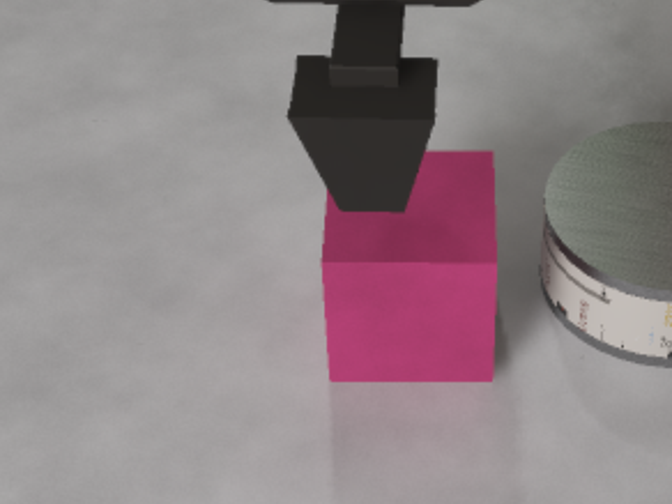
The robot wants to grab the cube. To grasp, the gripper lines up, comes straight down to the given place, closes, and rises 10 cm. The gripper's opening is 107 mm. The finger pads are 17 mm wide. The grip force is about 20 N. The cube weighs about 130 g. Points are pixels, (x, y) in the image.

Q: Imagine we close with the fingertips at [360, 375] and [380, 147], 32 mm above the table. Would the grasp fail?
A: No
